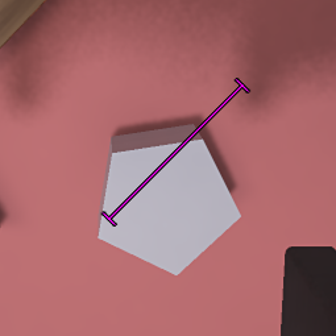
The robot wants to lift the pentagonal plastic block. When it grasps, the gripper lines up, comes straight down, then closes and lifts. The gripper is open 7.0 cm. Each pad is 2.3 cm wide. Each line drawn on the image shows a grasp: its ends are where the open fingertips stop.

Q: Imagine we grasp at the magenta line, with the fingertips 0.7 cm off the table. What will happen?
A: A finger hits the pentagonal plastic block on the way in.
